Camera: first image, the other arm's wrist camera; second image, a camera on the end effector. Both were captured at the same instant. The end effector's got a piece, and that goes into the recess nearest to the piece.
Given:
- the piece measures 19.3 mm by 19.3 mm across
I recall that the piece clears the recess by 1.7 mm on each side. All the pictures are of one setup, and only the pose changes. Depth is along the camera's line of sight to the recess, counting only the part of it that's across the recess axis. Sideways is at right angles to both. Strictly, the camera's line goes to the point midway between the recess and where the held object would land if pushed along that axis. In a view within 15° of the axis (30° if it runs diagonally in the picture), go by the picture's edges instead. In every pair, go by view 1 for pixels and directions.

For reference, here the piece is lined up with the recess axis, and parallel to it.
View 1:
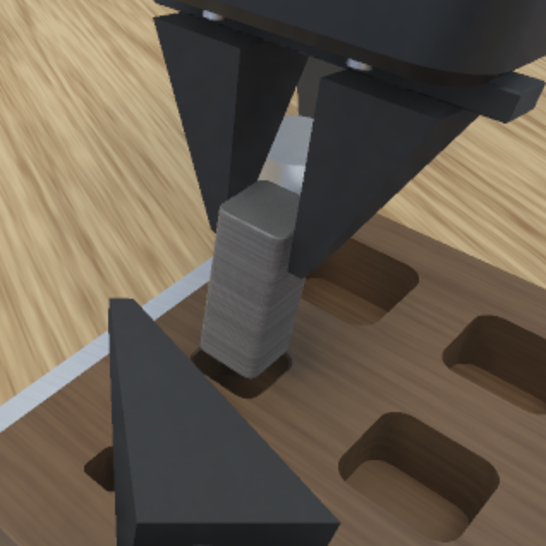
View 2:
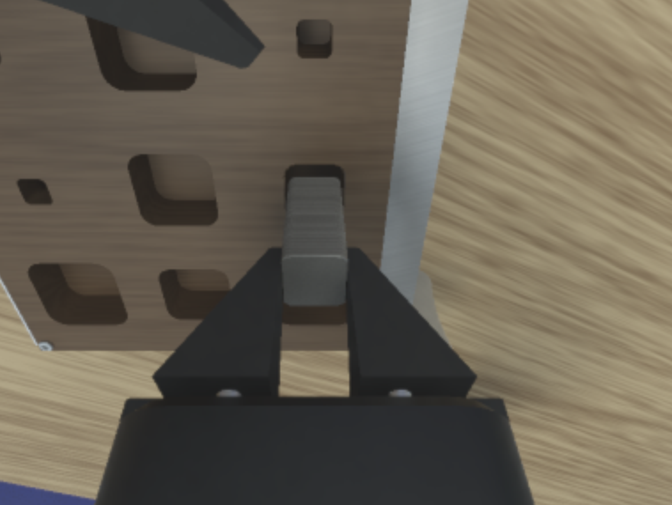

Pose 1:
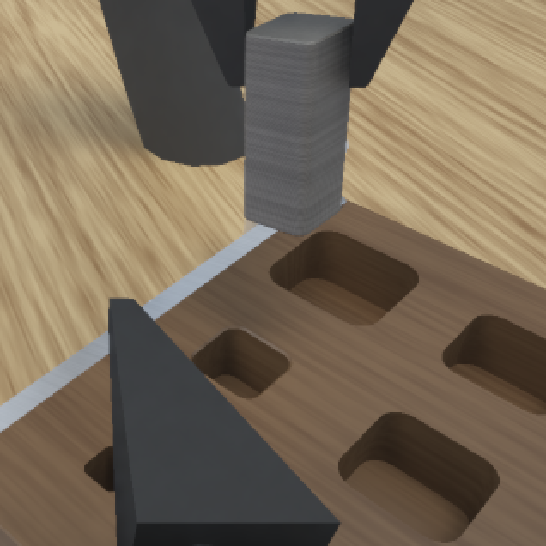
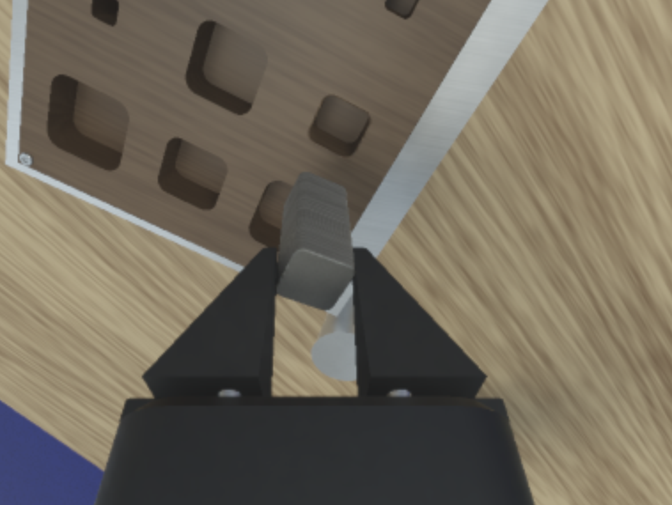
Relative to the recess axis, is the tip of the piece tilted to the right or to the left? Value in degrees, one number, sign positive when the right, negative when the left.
+8
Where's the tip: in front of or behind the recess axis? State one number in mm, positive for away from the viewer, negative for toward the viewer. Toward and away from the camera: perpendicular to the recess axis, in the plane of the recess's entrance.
+15
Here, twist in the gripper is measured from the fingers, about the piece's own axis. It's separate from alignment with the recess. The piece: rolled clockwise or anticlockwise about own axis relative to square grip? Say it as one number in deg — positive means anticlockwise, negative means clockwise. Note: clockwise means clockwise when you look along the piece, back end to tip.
-25
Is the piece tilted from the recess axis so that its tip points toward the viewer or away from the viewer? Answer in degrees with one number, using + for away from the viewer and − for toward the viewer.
-5
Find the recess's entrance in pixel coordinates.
(241, 360)
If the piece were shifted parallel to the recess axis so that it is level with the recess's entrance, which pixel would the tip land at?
(266, 330)
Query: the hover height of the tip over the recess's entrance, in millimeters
43

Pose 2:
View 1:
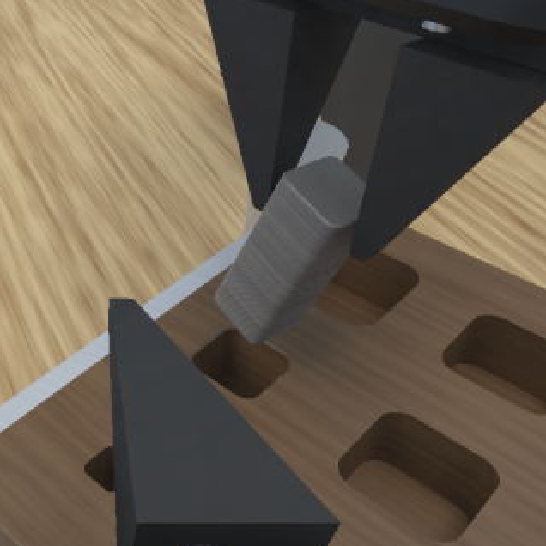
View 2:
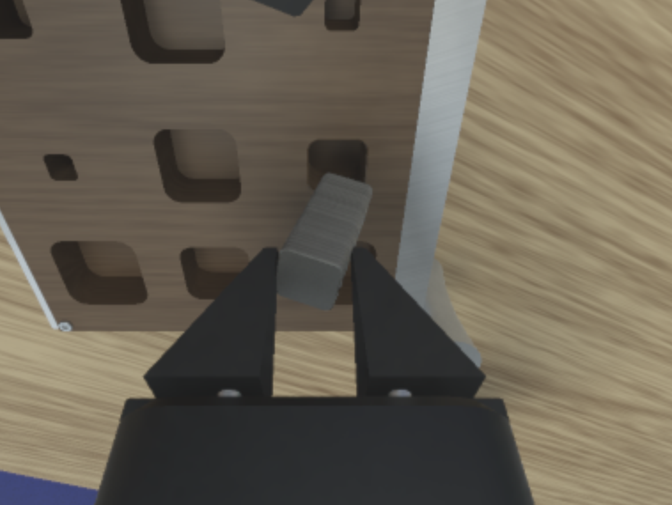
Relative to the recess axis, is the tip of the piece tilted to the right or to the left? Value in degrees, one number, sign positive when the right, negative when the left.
-14
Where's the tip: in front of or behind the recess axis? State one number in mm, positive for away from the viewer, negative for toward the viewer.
+6
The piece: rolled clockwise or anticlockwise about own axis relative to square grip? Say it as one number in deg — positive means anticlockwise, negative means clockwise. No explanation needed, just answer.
-10
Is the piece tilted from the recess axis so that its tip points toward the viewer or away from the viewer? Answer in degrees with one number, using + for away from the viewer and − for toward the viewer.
+7
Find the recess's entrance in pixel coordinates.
(241, 360)
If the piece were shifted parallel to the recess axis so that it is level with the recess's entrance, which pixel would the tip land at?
(248, 346)
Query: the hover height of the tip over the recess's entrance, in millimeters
14

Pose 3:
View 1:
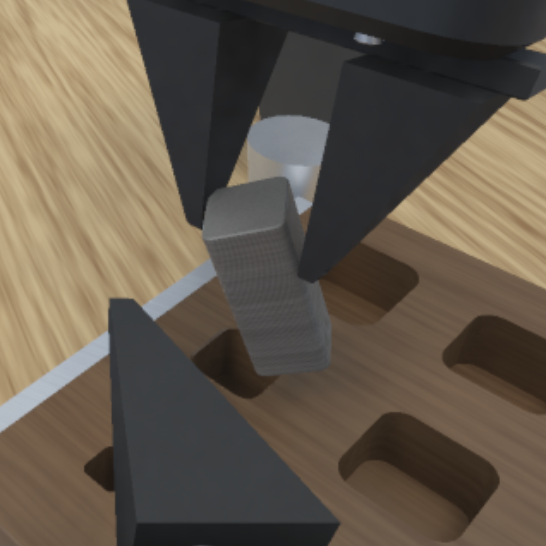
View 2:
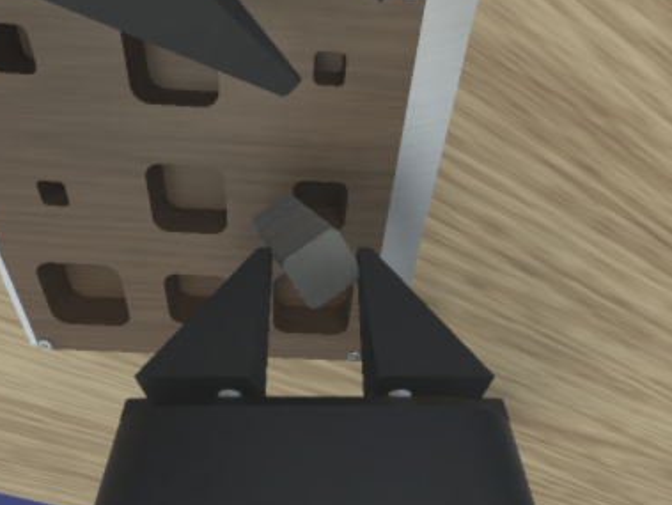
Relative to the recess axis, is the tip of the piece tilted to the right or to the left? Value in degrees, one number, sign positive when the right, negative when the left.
+22
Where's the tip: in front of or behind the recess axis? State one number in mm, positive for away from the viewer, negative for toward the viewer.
-7
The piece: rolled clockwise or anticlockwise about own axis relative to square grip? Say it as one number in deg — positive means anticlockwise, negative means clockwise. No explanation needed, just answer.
+31
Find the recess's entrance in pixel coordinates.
(241, 360)
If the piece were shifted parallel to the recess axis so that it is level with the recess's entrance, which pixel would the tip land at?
(283, 386)
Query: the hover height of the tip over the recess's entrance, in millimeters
16

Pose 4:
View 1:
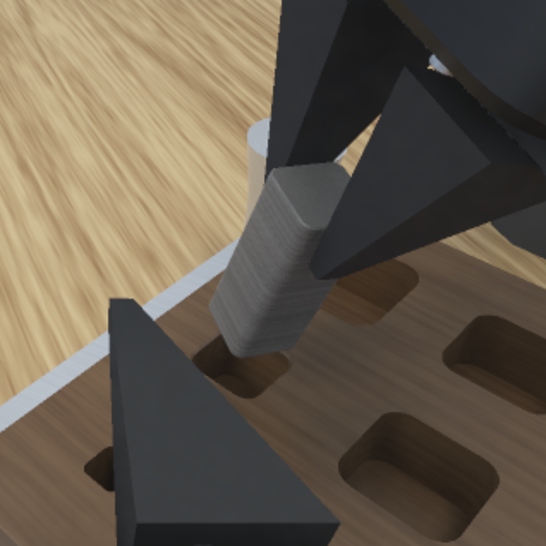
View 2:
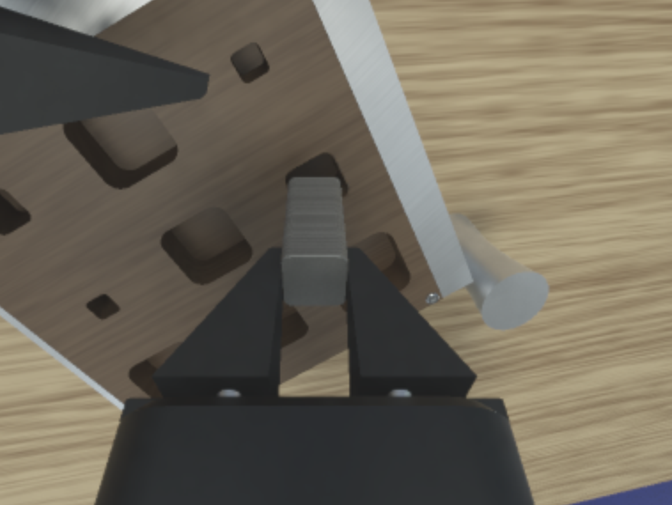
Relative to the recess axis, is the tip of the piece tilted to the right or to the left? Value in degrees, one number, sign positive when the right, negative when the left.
-11
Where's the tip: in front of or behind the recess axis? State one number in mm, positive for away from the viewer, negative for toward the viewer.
-6
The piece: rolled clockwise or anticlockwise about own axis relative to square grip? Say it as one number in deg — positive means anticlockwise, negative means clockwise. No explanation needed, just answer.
0
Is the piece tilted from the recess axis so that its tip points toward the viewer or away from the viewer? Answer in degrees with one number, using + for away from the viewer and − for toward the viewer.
+6
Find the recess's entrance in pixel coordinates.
(241, 360)
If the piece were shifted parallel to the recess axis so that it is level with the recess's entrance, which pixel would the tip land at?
(240, 375)
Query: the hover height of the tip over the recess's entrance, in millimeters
20

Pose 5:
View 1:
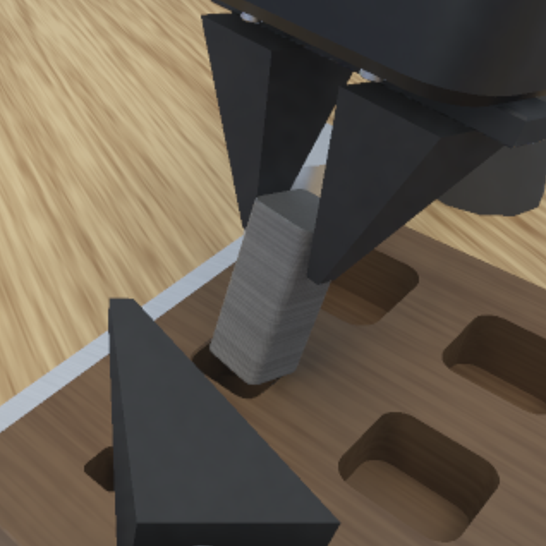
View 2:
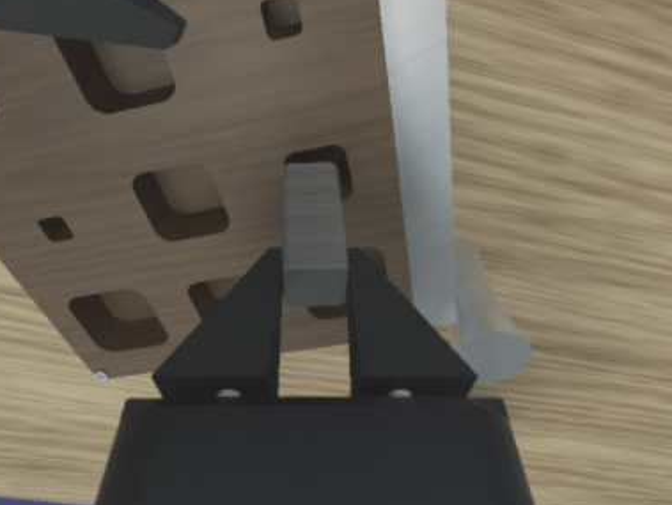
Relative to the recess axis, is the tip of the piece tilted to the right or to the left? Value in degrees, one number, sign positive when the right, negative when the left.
-6
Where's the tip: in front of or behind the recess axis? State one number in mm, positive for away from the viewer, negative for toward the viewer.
-2
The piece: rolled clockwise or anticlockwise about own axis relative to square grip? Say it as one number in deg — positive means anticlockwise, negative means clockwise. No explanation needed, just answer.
0
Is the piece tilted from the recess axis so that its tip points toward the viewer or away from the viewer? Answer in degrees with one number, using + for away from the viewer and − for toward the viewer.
-10
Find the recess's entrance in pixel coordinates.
(241, 360)
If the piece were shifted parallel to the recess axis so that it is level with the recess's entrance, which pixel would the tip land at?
(250, 366)
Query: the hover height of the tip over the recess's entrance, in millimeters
3
